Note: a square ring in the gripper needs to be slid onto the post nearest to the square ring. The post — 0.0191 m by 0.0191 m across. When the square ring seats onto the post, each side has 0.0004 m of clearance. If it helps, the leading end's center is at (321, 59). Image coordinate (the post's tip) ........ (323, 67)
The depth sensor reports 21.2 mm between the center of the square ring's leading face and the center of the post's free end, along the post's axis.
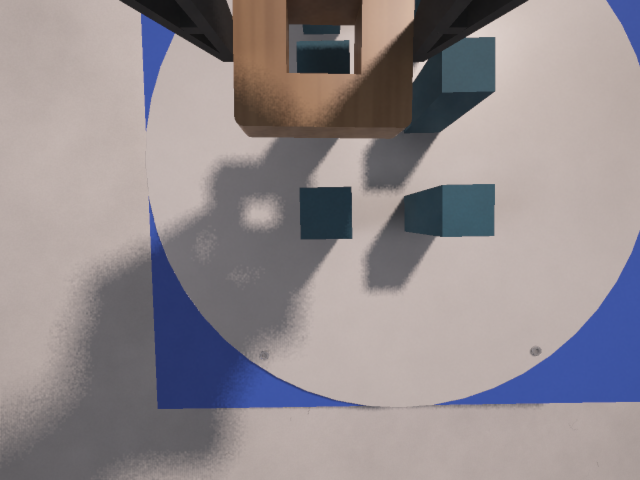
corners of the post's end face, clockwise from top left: (296, 41), (349, 40), (350, 94), (297, 95)
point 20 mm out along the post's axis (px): (323, 41)
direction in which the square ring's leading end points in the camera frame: [-0.04, -0.08, 1.00]
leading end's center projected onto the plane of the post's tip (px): (321, 84)
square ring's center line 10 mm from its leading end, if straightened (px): (321, 43)
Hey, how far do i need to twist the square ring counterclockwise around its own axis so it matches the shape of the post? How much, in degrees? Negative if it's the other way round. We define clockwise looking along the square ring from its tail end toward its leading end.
1
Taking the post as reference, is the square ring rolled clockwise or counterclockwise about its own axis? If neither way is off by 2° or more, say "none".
none
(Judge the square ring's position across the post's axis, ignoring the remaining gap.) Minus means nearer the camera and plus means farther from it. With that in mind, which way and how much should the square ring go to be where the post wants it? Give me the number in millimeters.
+6 mm
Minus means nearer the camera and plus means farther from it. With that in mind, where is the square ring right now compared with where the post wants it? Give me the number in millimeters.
-6 mm
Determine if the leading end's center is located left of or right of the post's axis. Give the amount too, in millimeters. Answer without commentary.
1 mm left
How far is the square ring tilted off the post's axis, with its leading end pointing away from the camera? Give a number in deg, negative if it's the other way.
2
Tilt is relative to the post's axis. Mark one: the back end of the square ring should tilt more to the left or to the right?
left
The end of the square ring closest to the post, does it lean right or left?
It leans left.
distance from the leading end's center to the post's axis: 6 mm
